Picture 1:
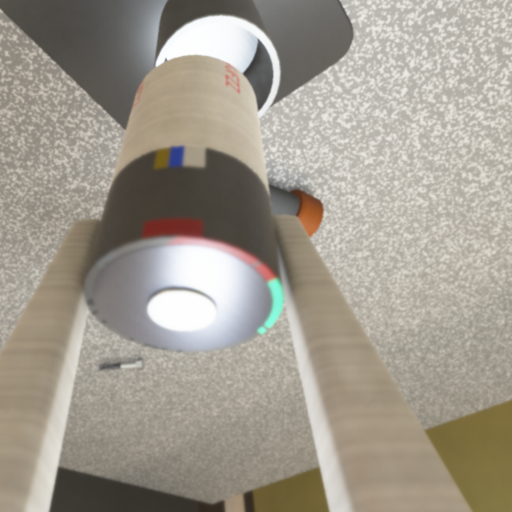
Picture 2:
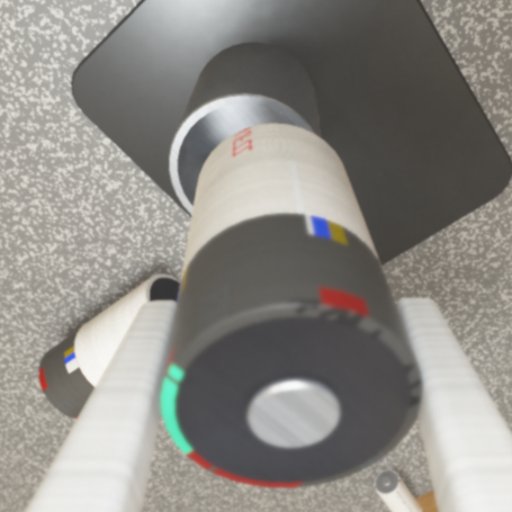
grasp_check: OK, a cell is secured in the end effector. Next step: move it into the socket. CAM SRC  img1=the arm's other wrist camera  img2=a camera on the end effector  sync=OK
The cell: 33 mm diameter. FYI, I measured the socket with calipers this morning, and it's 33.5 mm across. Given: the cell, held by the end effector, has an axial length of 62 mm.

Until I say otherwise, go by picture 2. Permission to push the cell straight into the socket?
No. Swing the cell's rear end 3° left and 3° to the far side, pivoting on its tip. Shift the cell 0.0065 m left and 0.0024 m to the far side. Then slide it straight in.
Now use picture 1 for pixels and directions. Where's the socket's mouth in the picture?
[216, 82]
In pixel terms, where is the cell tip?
[195, 113]
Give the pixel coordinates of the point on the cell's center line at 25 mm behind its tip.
[191, 170]
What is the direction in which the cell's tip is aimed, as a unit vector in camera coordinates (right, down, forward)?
[0.06, -0.69, 0.72]
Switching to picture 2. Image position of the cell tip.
[273, 198]
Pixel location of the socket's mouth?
[246, 173]
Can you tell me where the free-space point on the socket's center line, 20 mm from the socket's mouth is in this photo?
[241, 214]
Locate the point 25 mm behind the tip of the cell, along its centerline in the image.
[279, 259]
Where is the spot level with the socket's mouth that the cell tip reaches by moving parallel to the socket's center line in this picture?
[274, 166]
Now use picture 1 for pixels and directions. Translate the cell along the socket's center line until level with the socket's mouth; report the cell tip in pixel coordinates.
[193, 87]
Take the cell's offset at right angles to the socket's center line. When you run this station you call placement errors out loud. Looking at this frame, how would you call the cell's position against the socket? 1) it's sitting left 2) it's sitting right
1
